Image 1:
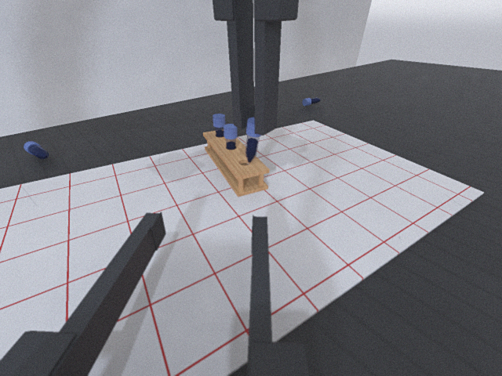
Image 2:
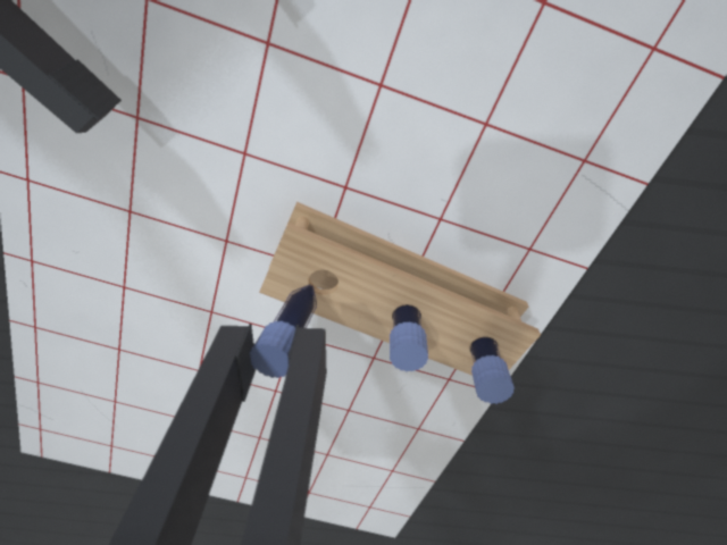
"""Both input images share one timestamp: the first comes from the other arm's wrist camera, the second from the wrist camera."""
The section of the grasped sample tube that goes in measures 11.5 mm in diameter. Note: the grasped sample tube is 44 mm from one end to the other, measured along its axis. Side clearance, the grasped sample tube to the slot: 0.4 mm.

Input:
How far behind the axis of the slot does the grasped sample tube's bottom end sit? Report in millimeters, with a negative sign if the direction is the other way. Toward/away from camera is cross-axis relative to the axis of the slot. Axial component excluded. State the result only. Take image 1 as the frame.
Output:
-2

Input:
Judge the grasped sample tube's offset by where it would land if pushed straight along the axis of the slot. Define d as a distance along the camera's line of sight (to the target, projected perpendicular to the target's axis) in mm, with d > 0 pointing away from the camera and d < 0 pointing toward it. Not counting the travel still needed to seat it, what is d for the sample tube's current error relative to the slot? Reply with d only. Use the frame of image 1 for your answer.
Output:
-2

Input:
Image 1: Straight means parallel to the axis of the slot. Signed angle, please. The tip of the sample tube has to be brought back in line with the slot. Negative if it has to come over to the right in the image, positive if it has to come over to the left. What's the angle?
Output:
-6°

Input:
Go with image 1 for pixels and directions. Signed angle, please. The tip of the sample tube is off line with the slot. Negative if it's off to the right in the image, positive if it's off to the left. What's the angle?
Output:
6°

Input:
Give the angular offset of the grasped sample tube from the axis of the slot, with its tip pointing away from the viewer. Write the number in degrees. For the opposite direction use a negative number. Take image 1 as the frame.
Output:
+7
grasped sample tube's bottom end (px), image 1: [249, 162]
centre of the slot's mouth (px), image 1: [244, 162]
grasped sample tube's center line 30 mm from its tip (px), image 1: [253, 135]
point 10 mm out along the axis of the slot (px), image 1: [244, 153]
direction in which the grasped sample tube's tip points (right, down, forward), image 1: [-0.13, 0.74, 0.66]
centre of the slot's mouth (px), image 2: [323, 282]
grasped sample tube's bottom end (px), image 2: [310, 287]
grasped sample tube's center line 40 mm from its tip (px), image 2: [274, 353]
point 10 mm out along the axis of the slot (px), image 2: [320, 297]
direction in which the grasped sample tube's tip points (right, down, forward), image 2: [0.20, -0.51, 0.83]
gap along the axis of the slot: 2 mm
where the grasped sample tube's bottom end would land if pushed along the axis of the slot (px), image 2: [311, 284]
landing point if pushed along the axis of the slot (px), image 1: [249, 163]
